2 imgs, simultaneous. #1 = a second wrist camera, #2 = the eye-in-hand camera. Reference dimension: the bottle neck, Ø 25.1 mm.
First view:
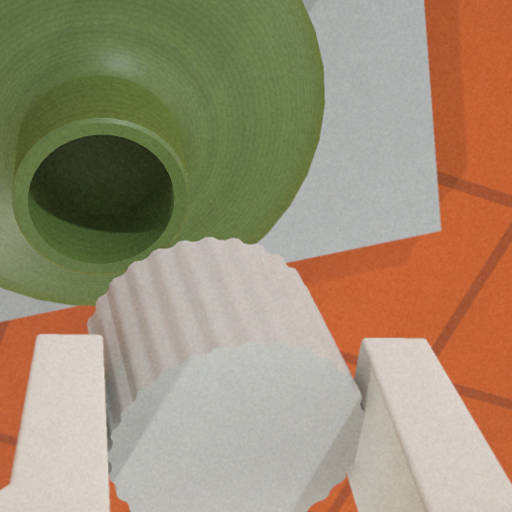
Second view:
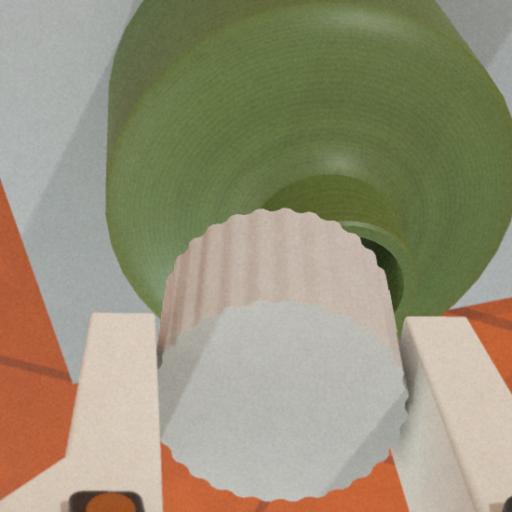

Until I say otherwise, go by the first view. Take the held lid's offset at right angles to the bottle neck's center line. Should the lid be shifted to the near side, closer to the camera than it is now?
Yes
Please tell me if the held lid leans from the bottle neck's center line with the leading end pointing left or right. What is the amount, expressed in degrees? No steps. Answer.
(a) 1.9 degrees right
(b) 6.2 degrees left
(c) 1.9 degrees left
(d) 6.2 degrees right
b
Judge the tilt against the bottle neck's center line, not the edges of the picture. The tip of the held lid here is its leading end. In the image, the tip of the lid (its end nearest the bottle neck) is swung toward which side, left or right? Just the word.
left
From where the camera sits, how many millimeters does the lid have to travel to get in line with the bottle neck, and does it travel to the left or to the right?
11 mm, to the left
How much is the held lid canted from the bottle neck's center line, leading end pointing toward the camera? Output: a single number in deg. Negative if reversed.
2.2
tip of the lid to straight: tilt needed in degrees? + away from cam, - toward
+2.2°
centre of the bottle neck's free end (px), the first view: (101,201)
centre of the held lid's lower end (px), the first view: (199,335)
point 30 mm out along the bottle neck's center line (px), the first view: (106,324)
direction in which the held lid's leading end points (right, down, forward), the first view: [-0.13, -0.56, 0.82]
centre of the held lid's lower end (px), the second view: (275,306)
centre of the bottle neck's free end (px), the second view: (337,291)
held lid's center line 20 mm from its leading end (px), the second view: (277,399)
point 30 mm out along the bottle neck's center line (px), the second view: (376,420)
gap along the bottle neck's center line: 18 mm
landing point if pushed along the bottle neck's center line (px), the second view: (261,236)
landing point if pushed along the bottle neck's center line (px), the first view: (187,262)
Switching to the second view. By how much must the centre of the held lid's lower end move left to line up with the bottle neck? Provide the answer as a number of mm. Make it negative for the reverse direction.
-9
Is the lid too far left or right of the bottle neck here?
left
